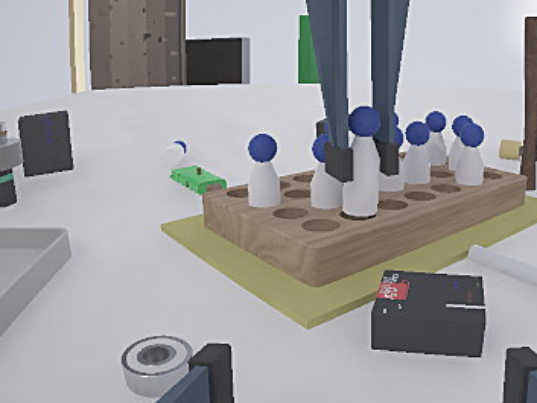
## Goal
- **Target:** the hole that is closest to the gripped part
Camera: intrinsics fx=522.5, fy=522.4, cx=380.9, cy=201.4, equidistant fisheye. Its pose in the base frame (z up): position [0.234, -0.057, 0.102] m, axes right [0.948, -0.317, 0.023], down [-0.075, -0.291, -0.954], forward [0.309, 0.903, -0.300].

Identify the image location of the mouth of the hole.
(357, 214)
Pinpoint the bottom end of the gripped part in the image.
(359, 211)
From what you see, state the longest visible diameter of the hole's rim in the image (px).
37 px
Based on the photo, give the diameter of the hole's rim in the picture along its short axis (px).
12 px
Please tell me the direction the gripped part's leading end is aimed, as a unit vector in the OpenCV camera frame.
[-0.06, 0.96, 0.28]
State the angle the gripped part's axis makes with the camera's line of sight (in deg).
72°
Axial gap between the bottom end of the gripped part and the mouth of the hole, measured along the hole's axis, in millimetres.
2 mm
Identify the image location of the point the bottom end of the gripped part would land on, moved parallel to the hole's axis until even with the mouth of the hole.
(359, 215)
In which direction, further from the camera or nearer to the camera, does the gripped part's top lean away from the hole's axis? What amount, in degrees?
Further, 1°
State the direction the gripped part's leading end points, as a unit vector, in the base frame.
[-0.04, -0.01, -1.00]
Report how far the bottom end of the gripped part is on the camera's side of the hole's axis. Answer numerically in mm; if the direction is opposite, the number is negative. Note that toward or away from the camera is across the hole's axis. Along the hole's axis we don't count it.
1
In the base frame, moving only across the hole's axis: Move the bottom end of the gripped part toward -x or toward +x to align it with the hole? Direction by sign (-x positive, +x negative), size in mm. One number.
0
